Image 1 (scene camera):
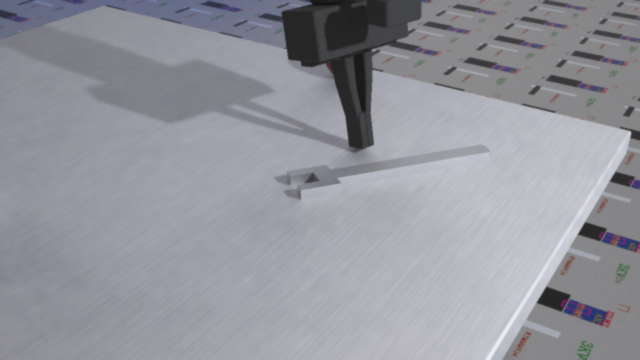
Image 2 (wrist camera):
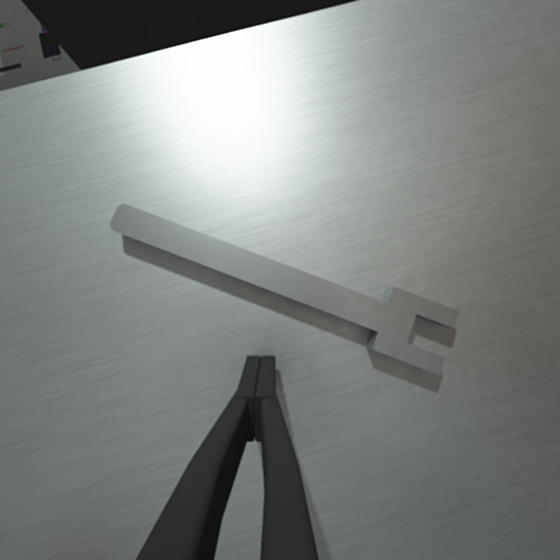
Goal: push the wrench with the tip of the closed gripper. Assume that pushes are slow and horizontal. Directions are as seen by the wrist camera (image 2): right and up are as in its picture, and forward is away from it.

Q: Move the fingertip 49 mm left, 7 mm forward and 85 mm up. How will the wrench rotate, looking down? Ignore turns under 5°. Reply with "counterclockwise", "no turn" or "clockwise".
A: clockwise

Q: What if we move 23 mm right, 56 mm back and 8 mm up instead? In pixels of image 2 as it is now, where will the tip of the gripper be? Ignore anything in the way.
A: (315, 414)

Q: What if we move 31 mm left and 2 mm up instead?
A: (207, 369)
